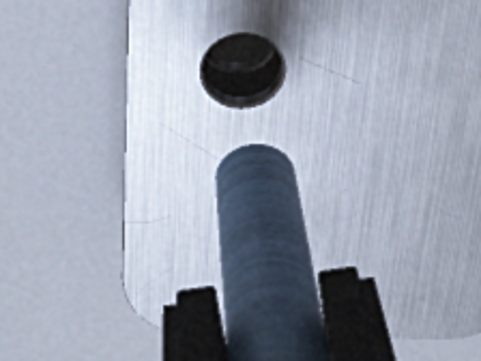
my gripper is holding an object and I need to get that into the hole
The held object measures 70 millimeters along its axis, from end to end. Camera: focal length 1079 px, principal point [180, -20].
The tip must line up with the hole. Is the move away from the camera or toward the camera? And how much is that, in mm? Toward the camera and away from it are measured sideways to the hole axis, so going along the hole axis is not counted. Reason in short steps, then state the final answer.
Tip at [254, 172], hole at [242, 71]
Gap along the axis ≈ 25.4 mm
Pushed straight in, it lands at [245, 105]
Its miss has a component of 33.9 px away from the camera
Scale that way ≈ 4.1 px/mm
Offset = 33.9 / 4.1 = 8.3 mm
Answer: Toward, 8.3 mm
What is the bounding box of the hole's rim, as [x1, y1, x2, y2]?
[202, 35, 283, 106]
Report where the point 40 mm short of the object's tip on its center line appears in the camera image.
[272, 314]
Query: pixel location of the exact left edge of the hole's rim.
[202, 76]
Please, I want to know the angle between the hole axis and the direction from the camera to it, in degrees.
29°
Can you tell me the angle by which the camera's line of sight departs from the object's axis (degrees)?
34°
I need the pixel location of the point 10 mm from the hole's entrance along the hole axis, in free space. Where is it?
[245, 95]
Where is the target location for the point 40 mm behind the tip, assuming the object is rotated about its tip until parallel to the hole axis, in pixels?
[273, 315]
